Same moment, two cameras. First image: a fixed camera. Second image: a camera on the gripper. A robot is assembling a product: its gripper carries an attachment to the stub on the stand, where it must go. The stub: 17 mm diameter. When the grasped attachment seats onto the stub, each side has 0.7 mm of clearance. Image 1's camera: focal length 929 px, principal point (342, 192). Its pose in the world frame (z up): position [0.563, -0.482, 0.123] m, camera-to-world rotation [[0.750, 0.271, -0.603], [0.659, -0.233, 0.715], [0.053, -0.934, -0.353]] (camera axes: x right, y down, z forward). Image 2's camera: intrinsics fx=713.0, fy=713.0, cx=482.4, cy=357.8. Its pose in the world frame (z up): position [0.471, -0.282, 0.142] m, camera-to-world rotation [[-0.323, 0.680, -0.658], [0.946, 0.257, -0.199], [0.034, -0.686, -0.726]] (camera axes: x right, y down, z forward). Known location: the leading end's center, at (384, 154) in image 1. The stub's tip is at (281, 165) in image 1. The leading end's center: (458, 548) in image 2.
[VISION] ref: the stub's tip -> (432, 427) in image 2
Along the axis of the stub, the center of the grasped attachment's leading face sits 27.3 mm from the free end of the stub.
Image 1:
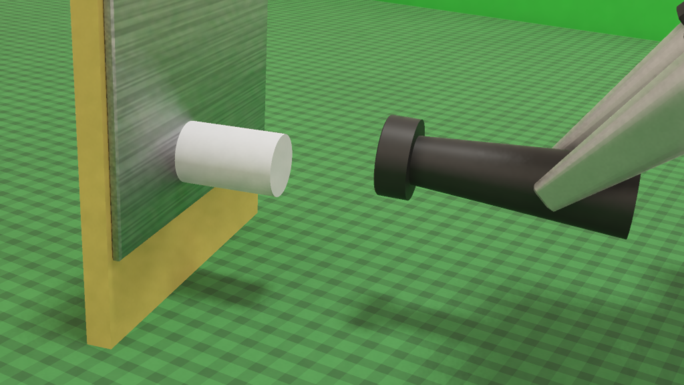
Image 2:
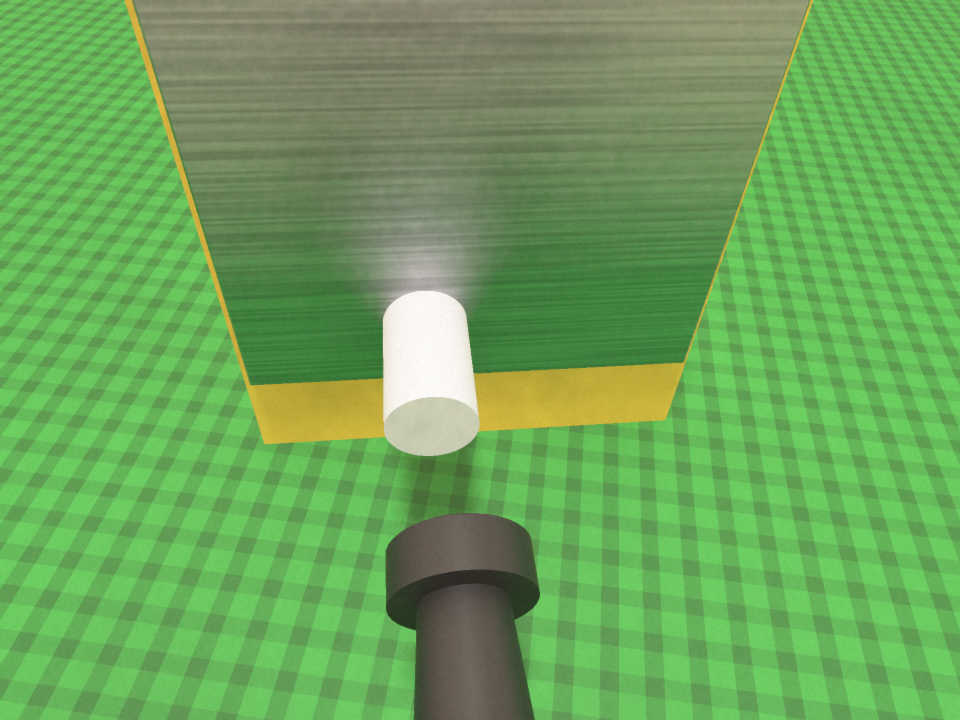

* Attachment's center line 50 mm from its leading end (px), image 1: (579, 188)
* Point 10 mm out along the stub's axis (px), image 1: (316, 170)
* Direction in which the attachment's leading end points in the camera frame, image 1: [-0.96, -0.18, 0.24]
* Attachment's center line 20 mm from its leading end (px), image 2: (471, 693)
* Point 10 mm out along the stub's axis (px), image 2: (435, 474)
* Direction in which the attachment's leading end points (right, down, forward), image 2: [-0.10, -0.75, 0.66]
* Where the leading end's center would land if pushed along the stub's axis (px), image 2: (446, 404)
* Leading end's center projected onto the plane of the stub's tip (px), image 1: (285, 140)

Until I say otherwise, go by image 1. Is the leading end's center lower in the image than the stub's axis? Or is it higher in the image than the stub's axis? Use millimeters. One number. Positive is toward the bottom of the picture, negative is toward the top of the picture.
-6.8

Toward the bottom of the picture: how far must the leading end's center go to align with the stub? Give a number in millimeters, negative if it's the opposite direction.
6.8

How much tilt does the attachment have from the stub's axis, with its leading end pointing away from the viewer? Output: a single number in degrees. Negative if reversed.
-1

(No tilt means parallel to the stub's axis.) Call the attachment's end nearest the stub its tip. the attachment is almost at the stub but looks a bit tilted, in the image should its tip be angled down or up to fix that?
its tip should be angled down.

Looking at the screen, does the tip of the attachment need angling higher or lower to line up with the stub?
Lower

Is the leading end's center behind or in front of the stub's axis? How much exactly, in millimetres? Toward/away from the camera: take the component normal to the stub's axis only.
Behind, 0.4 mm

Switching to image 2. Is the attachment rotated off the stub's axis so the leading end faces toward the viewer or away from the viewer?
Toward

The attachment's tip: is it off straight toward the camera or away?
Toward, by 2°.
